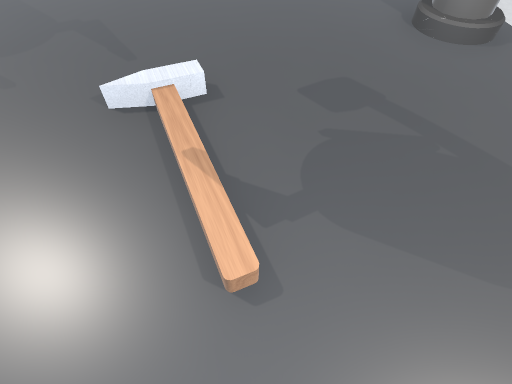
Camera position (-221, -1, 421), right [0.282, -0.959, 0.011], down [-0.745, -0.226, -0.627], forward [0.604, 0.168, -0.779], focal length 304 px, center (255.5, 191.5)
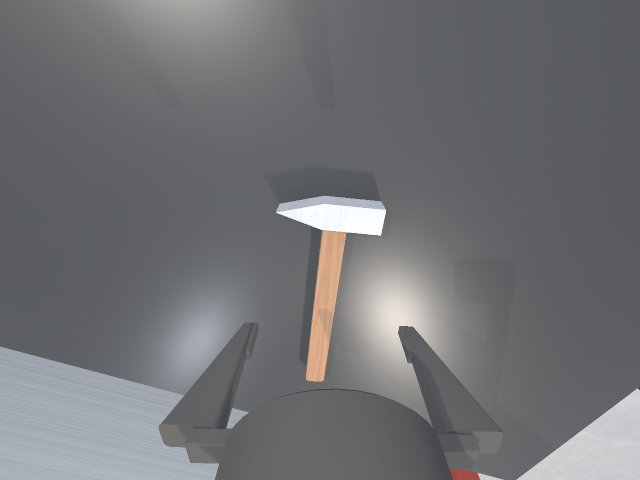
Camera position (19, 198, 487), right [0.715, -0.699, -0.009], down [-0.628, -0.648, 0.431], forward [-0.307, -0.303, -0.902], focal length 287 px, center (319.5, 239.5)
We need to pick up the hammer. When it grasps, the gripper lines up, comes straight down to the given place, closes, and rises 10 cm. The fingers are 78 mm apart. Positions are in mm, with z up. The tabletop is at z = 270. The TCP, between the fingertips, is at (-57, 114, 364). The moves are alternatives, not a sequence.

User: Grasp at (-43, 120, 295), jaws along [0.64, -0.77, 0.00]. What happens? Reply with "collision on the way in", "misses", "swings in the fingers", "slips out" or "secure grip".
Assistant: misses

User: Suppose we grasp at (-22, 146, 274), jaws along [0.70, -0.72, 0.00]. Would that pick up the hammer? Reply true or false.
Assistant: false

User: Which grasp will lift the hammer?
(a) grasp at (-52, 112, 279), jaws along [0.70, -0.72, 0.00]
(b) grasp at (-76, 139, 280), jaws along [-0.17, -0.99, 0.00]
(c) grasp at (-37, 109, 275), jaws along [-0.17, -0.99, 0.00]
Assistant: (a)
